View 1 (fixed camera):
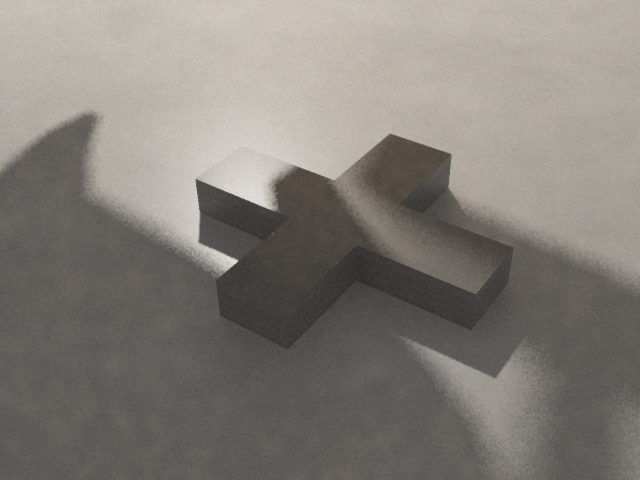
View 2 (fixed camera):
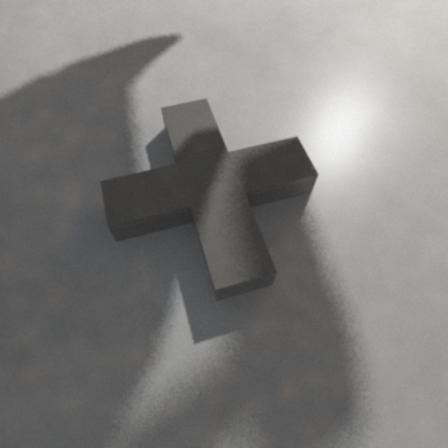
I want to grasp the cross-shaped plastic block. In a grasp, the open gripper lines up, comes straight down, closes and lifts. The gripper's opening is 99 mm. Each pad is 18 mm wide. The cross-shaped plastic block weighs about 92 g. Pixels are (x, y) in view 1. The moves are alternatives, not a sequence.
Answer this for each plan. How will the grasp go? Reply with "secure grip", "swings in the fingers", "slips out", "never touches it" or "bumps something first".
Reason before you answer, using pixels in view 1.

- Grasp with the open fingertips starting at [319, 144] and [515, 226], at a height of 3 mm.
Way in: clear.
The fingers overlap it by 14 mm from their tips.
Width at the pads: 29 mm
Once gripped, the pads press on it head-on.
Weight: about 92 g
Center of mass: [344, 228], 49 mm horizontally from the middle of where it's gripped
The pads can hold that.
Answer: secure grip

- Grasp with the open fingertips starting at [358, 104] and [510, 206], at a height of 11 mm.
Way in: clear.
The fingers overlap it by 6 mm from their tips.
They meet a corner or a slope.
That's too steep for friction to hold.
Answer: slips out

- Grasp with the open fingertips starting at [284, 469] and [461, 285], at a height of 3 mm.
Way in: a finger hits the cross-shaped plastic block at [454, 241].
Answer: bumps something first
